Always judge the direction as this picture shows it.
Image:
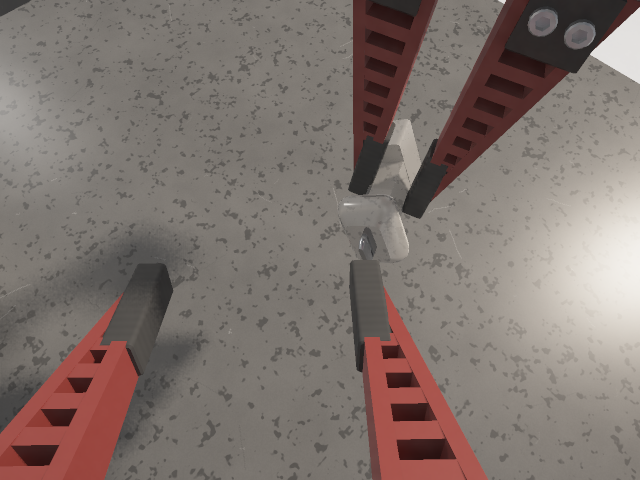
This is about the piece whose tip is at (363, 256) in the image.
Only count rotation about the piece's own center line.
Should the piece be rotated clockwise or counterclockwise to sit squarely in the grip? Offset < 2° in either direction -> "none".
clockwise
